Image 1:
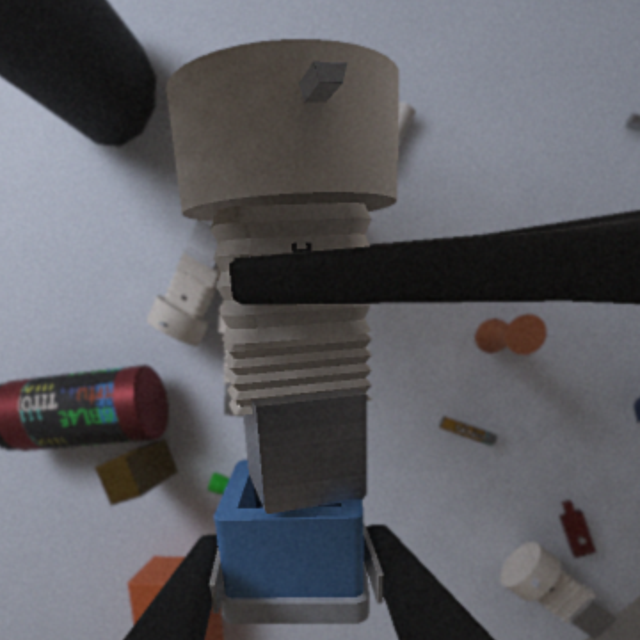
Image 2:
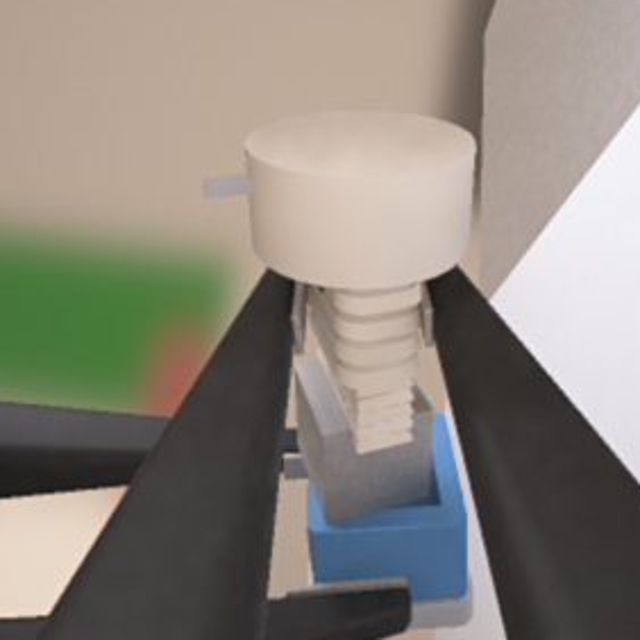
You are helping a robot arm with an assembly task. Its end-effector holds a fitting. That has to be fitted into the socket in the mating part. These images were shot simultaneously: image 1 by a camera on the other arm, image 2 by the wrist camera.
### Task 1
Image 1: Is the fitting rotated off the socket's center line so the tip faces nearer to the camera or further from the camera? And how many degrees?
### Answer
3° nearer

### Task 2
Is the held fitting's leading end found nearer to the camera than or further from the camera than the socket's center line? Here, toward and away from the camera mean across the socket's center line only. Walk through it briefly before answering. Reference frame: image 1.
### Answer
Image 1: tip at (303,487), socket at (292,484)
Image 2: tip at (360,472), socket at (381,465)
Let g be the gap along the axis, d the offset away from image 1's camera, and s the offset to the right in image 1
s ≈ 2.9 mm
In image 1 it looks -1.1 mm out along the axis: 0.9 g + 0.44 d - 0.01 s = -1.1
In image 2 it looks -5.2 mm across the axis (right is positive): 0.99 d + 0.1 s = -5.2
Solving: g = 1.5 mm, d = -5.5 mm
=> Nearer

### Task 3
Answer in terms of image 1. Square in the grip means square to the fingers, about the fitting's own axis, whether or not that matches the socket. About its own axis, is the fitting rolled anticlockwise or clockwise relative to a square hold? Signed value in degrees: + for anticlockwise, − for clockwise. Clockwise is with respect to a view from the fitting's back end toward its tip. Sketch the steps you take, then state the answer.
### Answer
Across its tip, its midline runs from (258,494) to (347,481)
Square in the fingers, that would run from (258,488) to (349,486)
So it's rolled about 17° anticlockwise
=> 17

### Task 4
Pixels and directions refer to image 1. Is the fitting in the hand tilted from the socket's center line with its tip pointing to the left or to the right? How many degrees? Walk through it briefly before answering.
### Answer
Tip at (303,487)
50 mm back along its center line: (292,274)
If it were straight, that would be at (292,275)
The difference has a component of 0.9 px to the right
At about 4.71 px/mm, that's 0.9 / 4.71 = 0.2 mm
Its back end leans asin(0.2 / 50) = 0° that way
=> 0°

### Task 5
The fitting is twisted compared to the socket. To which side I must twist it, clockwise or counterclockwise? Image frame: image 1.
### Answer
Clockwise

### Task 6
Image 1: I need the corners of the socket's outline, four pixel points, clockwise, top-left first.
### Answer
(251,465), (339,463), (341,506), (237,508)

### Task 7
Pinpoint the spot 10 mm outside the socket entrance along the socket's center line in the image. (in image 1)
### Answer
(289,449)

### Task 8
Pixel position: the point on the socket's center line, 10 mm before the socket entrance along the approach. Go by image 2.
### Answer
(380,432)

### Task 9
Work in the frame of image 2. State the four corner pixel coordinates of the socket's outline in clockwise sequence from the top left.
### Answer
(330,431), (427,425), (442,505), (329,512)

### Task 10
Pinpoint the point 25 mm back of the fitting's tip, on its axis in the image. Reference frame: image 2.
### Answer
(360,386)

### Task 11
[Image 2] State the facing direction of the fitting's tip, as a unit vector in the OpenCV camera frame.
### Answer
[0.01, 0.93, 0.37]

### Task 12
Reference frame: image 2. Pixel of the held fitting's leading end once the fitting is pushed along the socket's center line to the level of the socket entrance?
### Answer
(360,477)

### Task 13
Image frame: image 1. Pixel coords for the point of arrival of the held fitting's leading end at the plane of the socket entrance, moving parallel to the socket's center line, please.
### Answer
(304,493)
